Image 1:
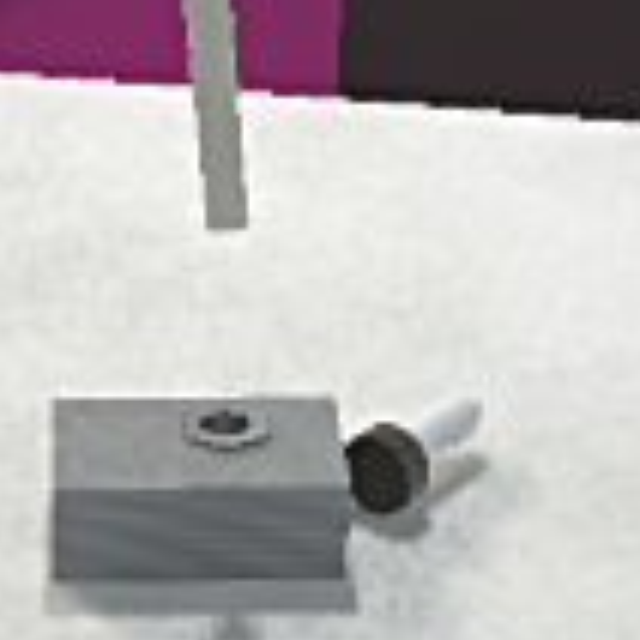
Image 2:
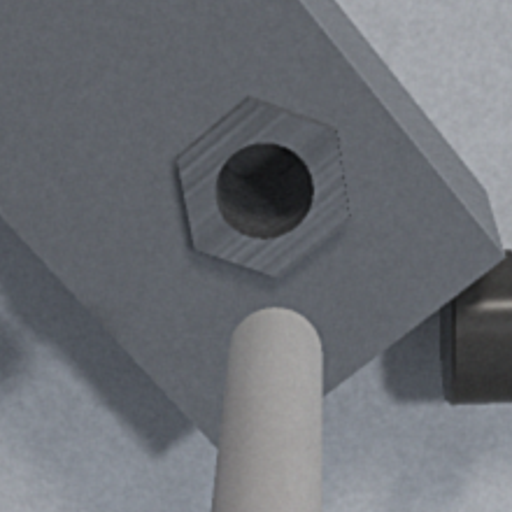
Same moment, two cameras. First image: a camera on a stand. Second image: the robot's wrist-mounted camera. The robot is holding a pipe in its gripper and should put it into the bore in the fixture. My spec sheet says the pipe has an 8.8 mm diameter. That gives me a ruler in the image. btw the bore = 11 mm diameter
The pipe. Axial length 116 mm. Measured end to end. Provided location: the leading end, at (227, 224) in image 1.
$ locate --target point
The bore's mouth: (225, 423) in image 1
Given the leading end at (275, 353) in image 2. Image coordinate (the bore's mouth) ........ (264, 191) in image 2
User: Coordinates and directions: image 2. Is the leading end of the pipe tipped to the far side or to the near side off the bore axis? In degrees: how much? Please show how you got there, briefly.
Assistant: If it were straight, the pipe would be seen about 23° from end-on
It's seen about 18° from end-on
Its back end leans 23 - 18 = 5° to the near side, so its leading end points to the far side
=> 5 degrees to the far side

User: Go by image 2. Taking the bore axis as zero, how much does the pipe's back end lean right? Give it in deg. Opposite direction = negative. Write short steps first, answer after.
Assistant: Leading end at (275, 353)
30 mm back along its center line: (269, 468)
If it were straight, that would be at (283, 499)
The difference has a component of 12.8 px left
At about 12.01 px/mm, that's 12.8 / 12.01 = 1.1 mm
Its back end leans asin(1.1 / 30) = 2° that way, so its leading end points right
=> -2
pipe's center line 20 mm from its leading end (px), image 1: (219, 131)
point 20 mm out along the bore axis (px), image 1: (226, 336)
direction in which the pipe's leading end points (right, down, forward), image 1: [0.06, 0.88, 0.46]
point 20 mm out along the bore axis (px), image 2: (268, 258)
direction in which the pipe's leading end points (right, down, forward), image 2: [0.04, -0.50, 0.87]
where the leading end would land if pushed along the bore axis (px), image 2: (265, 189)
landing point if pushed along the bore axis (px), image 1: (224, 423)
